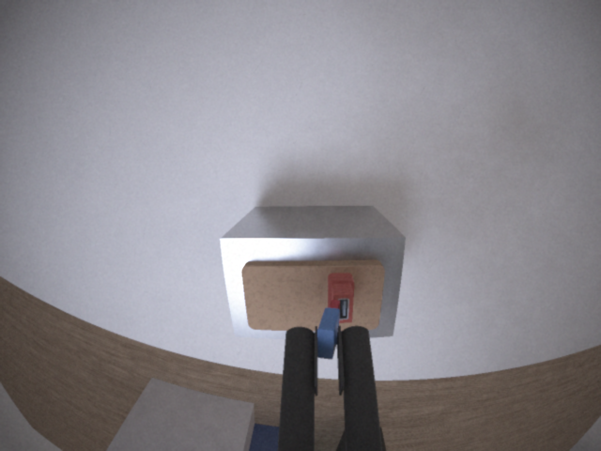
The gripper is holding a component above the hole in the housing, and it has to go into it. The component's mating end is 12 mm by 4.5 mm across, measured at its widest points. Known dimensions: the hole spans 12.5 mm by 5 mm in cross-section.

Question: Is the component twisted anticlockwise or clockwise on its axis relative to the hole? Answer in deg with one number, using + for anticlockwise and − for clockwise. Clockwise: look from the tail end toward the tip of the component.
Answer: 0

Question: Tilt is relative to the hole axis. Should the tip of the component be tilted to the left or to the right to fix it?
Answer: The tip should be tilted to the left.

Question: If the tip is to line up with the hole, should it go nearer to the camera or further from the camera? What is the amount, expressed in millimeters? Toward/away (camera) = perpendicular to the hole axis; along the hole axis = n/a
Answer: 2.3 mm further

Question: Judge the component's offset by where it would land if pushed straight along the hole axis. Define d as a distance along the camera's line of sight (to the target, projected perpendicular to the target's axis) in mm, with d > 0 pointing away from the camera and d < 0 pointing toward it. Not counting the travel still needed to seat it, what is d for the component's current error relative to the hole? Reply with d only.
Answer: -2.3
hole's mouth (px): x=343, y=309
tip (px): x=335, y=309
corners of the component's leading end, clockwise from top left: x=331, y=299, x=340, y=300, x=339, y=318, x=331, y=318
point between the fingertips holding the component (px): x=327, y=333
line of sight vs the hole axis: 33°
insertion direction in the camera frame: [0.01, -0.25, 0.97]
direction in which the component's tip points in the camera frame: [0.22, -0.25, 0.94]
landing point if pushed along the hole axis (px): x=335, y=306
